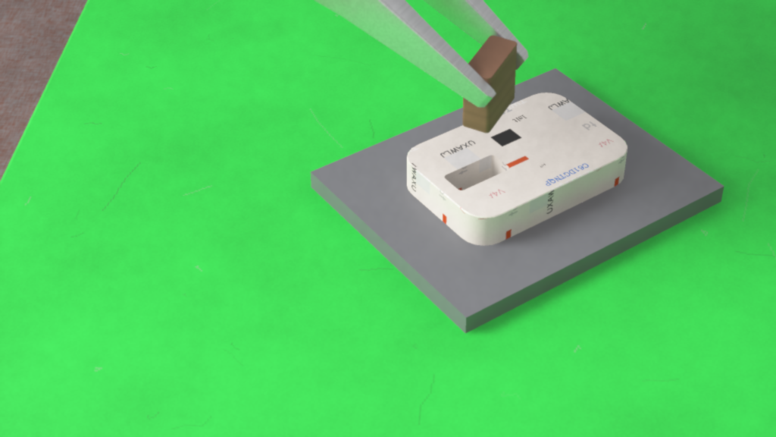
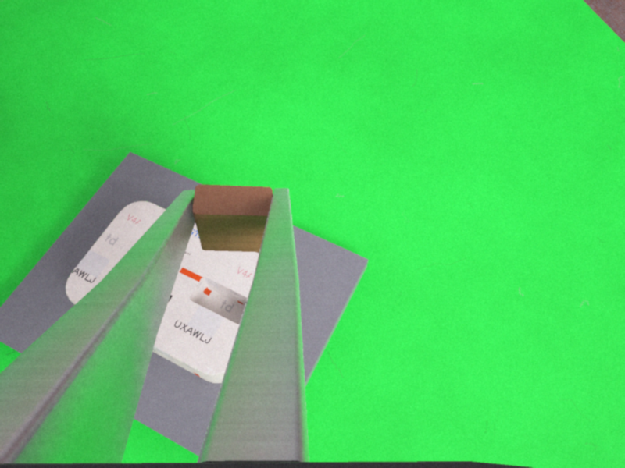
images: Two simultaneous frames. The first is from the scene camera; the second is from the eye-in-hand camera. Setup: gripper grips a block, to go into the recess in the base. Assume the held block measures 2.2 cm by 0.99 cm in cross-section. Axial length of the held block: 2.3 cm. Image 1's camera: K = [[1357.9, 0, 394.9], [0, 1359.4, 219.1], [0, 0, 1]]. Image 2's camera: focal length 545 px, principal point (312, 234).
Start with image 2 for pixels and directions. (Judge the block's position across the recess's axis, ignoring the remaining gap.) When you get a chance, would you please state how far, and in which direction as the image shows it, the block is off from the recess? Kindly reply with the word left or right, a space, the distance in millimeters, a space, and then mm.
right 11.4 mm

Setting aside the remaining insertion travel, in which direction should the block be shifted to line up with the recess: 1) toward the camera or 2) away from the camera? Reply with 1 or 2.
1

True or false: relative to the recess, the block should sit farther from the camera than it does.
False

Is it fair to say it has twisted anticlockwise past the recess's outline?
Yes

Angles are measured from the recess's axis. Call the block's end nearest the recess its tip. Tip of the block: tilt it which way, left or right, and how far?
3° to the right

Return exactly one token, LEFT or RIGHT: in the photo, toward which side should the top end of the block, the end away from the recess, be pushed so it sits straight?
LEFT

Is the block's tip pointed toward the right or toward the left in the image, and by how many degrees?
Toward the left, 3°
